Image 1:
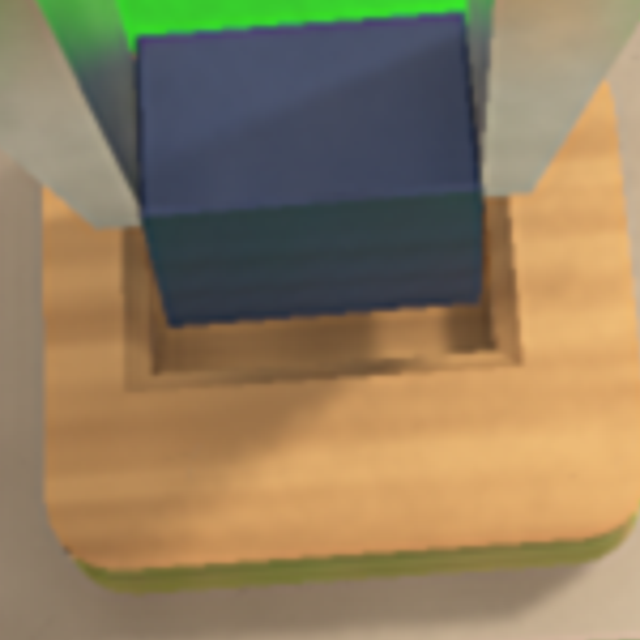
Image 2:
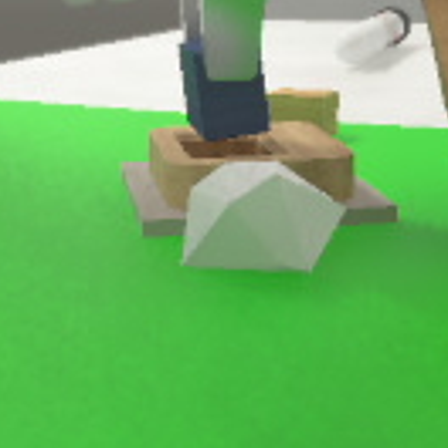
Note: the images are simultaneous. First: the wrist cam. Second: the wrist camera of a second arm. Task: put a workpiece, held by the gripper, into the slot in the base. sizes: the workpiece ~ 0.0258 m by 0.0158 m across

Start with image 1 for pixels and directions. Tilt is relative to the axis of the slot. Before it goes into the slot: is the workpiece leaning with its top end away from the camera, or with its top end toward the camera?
away

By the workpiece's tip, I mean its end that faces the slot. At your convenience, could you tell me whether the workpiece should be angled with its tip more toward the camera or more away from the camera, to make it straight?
Away
